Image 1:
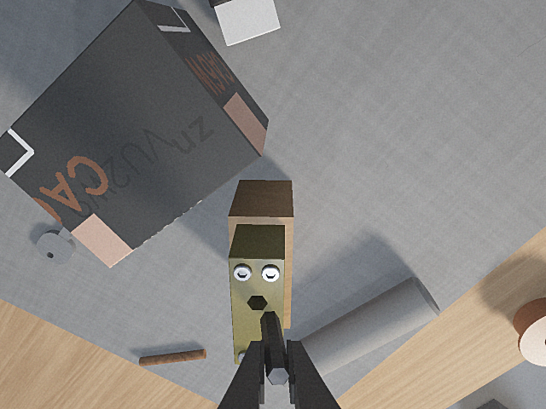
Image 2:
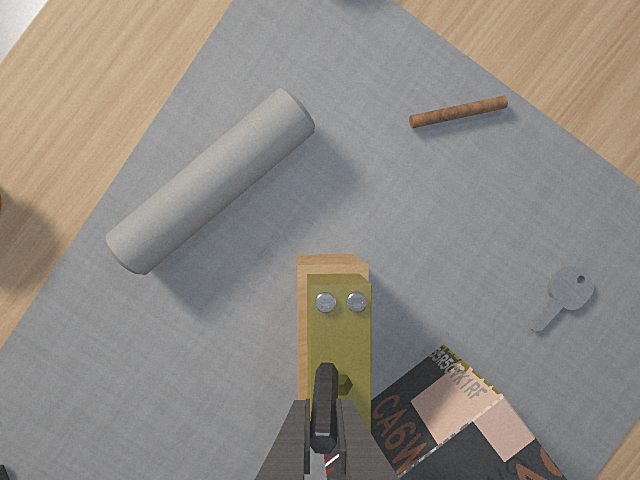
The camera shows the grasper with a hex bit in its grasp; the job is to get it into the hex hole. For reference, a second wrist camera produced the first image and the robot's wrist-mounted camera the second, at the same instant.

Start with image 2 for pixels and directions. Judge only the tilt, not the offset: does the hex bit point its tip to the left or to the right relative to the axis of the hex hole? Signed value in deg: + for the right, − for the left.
10
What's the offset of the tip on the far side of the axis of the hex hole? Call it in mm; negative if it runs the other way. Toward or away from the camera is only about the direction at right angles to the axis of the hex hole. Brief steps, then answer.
Image 2: tip at (327, 370), hex hole at (340, 385)
Image 1: tip at (269, 318), hex hole at (257, 303)
Let g be the gap along the axis, d the offset away from image 2's camera, and s the offset to the right in image 2
s ≈ -3.1 mm
In image 2 it looks -5.4 mm out along the axis: 0.4 g + 0.92 d + 0.02 s = -5.4
In image 1 it looks 5.1 mm out along the axis: 0.65 g - 0.72 d + 0.25 s = 5.1
Solving: g = 1.8 mm, d = -6.6 mm
So: -6.6
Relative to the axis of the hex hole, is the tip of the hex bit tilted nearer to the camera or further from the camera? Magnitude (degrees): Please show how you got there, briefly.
Tip at (327, 370)
30 mm back along its center line: (322, 439)
If it were straight, that would be at (337, 415)
The difference has a component of 21.0 px further from the camera
At about 3.87 px/mm, that's 21.0 / 3.87 = 5.4 mm
Its rear end leans asin(5.4 / 30) = 10° that way, so its tip points nearer to the camera
So: nearer, 10 degrees
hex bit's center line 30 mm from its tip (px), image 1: (277, 371)
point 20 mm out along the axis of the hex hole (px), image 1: (253, 344)
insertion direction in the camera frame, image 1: [0.05, -0.43, 0.90]
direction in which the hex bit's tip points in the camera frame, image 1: [-0.07, -0.22, 0.97]
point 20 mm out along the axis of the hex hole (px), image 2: (349, 414)
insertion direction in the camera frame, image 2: [-0.05, -0.07, 1.00]
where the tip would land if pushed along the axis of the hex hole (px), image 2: (326, 368)
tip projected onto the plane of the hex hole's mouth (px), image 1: (269, 314)
